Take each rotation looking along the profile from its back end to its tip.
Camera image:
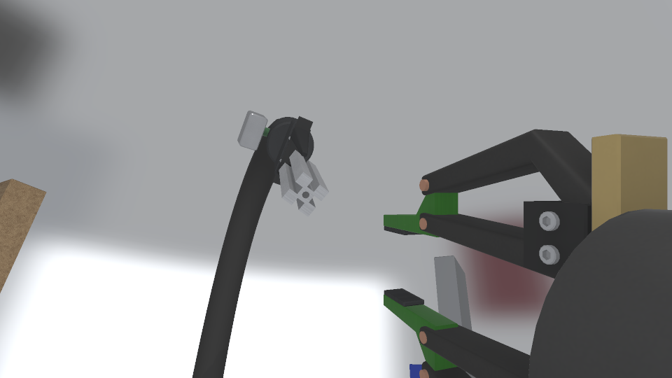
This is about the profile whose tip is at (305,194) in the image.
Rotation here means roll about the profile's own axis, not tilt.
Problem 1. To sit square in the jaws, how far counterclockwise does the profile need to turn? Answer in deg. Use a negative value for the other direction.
-17
